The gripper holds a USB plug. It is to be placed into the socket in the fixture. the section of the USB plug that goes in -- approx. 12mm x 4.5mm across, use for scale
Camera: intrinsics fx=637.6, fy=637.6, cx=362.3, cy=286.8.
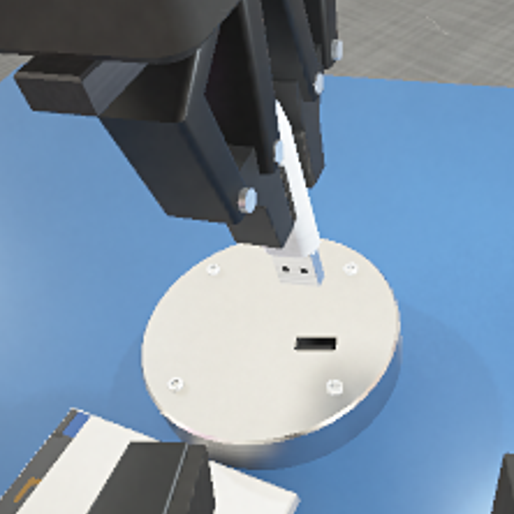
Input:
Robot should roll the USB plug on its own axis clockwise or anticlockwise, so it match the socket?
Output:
anticlockwise

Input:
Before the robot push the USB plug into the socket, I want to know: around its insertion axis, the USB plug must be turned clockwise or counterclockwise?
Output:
Counterclockwise

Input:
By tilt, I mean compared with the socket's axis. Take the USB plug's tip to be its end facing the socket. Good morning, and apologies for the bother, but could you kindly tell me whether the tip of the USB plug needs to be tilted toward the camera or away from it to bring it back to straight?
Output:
Away

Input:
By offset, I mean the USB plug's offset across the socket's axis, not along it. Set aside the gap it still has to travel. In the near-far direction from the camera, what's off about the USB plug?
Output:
It's too far from the camera.

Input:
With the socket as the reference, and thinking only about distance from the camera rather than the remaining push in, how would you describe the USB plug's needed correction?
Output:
Closer to the camera

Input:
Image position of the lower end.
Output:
[302, 280]

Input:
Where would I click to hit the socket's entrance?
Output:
[315, 343]

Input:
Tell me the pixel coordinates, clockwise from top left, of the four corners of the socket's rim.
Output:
[296, 336], [337, 337], [335, 350], [294, 350]

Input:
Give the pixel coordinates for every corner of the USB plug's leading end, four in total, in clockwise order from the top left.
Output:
[285, 272], [325, 276], [320, 287], [279, 283]

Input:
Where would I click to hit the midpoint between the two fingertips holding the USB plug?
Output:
[282, 201]

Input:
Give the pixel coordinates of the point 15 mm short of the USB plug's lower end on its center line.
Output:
[289, 237]

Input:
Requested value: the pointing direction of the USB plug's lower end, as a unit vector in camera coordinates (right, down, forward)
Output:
[0.16, 0.73, 0.67]

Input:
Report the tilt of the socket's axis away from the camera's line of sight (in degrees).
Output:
38 degrees

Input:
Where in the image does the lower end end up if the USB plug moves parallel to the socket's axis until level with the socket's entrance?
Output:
[316, 335]

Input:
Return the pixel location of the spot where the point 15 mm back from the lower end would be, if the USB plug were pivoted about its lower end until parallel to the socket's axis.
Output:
[292, 241]

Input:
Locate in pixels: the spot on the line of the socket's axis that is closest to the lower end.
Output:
[301, 288]
